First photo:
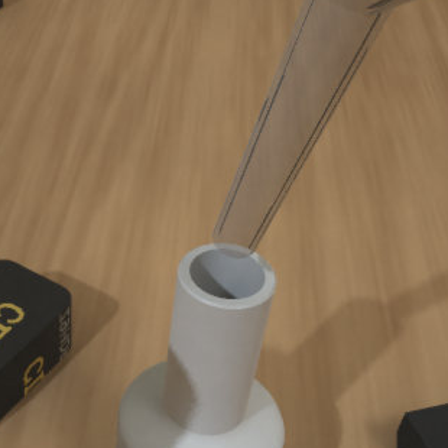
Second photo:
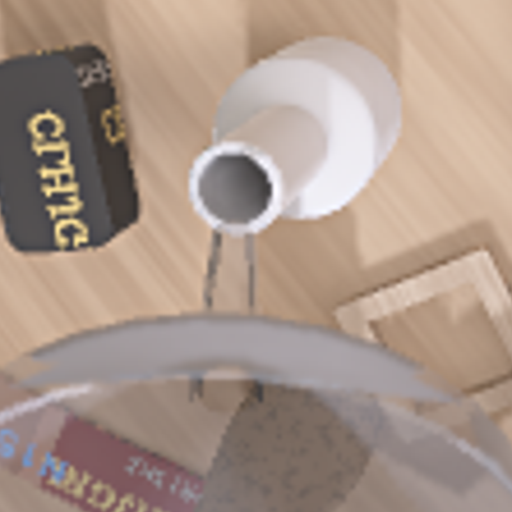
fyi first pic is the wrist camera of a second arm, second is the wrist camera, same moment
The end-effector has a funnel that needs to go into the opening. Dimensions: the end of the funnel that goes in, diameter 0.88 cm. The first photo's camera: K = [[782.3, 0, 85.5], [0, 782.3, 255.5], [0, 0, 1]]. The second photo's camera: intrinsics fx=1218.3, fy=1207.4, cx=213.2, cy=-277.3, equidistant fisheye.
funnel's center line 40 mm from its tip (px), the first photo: (331, 37)
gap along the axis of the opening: 12 mm
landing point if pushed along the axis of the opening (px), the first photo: (224, 298)
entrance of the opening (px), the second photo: (234, 188)
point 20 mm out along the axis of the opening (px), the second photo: (196, 220)
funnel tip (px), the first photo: (234, 239)
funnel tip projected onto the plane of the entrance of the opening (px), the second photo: (255, 218)
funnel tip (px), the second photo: (233, 239)
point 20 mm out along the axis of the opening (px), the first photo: (244, 175)
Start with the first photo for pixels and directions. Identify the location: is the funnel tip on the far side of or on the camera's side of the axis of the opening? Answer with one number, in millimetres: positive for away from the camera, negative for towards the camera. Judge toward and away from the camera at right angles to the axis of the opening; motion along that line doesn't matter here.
-6
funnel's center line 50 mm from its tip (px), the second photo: (226, 403)
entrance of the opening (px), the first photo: (227, 273)
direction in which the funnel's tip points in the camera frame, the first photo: [-0.11, 0.54, 0.84]
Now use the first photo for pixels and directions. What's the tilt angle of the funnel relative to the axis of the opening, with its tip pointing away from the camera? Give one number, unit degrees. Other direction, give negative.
15
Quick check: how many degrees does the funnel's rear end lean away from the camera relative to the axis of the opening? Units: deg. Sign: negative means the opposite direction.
-15
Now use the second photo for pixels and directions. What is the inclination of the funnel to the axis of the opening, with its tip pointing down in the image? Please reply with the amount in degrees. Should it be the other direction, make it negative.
-7
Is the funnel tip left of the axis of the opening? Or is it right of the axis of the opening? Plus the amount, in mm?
right, 4 mm
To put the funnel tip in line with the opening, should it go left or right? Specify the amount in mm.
left, 4 mm
